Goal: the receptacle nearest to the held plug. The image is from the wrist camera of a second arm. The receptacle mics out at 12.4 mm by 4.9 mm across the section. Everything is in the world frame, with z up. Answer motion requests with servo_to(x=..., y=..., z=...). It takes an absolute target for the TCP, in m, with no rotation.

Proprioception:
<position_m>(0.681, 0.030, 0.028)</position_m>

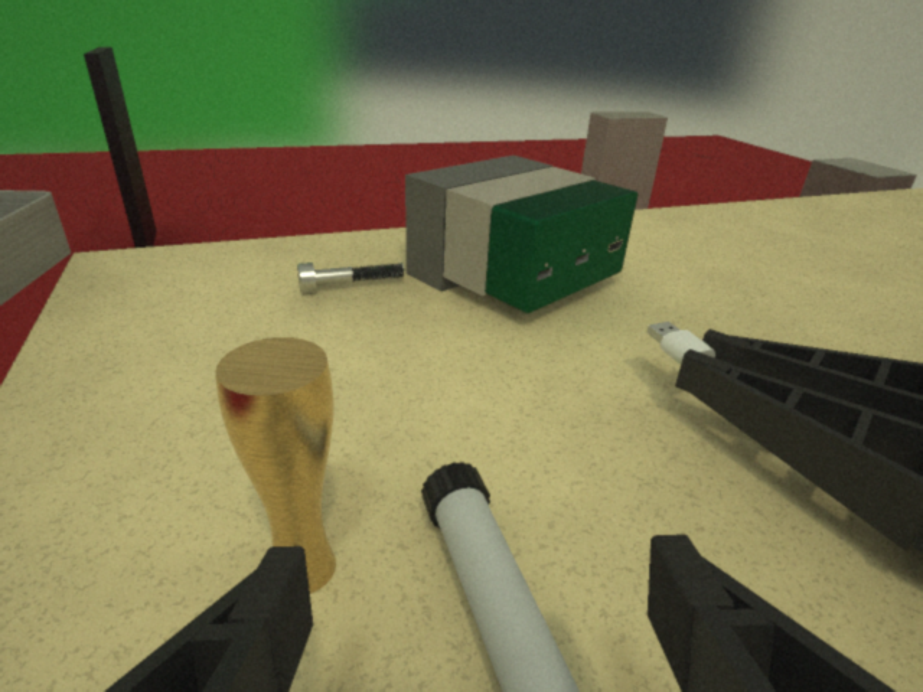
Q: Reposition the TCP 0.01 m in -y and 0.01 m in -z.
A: servo_to(x=0.681, y=0.020, z=0.018)
